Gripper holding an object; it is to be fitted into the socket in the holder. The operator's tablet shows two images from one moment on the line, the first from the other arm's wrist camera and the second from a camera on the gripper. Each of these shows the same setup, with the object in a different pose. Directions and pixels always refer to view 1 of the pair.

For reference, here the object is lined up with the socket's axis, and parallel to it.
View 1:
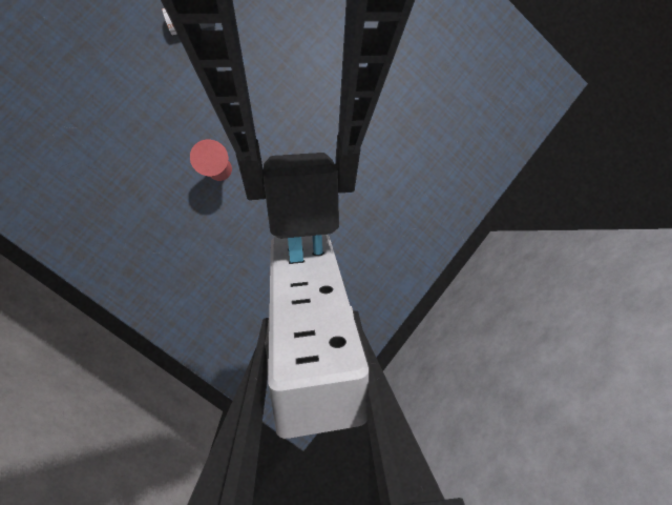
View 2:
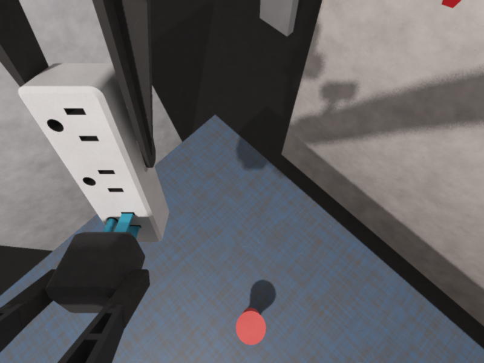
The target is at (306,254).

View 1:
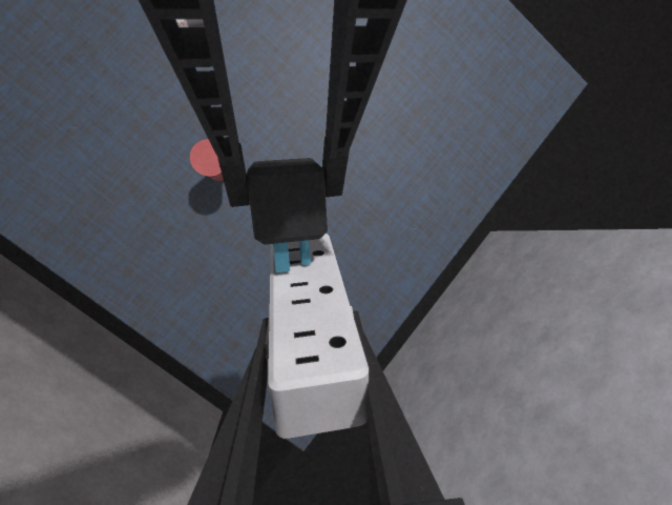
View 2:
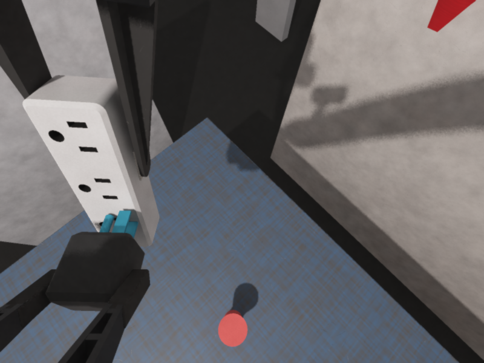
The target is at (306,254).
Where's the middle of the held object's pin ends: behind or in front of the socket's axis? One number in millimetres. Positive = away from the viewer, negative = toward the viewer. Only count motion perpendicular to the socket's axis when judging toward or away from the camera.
-11.0
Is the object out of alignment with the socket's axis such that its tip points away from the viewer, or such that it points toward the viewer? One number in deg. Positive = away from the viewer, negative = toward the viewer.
-8
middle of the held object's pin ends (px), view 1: (293,265)
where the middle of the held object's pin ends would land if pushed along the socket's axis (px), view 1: (293,267)
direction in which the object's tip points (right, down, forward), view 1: [0.04, 0.94, 0.33]
